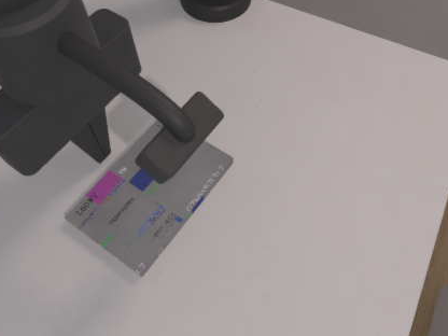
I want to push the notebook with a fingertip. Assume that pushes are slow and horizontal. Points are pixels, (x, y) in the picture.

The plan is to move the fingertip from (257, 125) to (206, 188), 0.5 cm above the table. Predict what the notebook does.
It slides, and turns clockwise by about 15° (seen from above).
